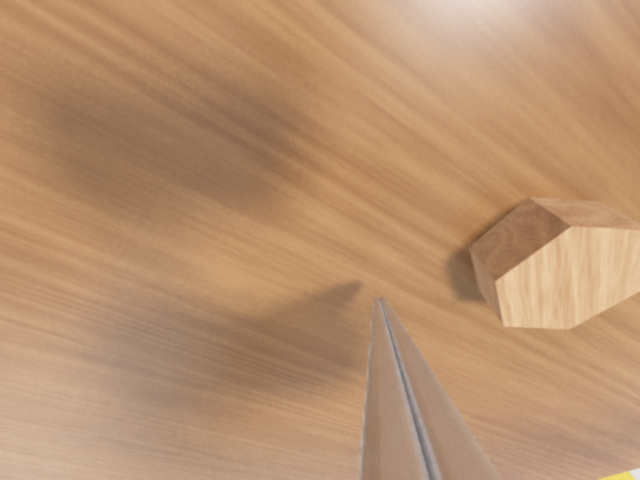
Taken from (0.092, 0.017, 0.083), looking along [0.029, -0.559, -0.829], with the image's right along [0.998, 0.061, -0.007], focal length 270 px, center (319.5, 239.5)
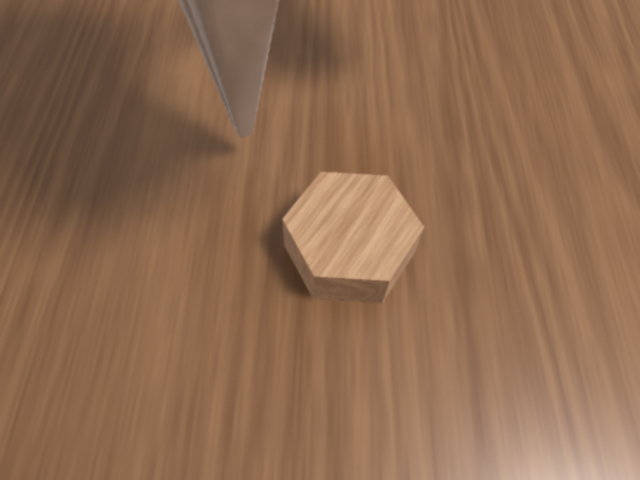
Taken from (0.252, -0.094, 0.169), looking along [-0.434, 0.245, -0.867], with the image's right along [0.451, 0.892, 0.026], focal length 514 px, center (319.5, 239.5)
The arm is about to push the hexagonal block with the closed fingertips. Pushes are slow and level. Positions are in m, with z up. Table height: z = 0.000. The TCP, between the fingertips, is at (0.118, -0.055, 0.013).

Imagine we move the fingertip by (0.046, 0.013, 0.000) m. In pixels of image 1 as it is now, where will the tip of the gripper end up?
(518, 282)

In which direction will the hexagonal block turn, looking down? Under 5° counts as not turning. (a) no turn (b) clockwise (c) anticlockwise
a
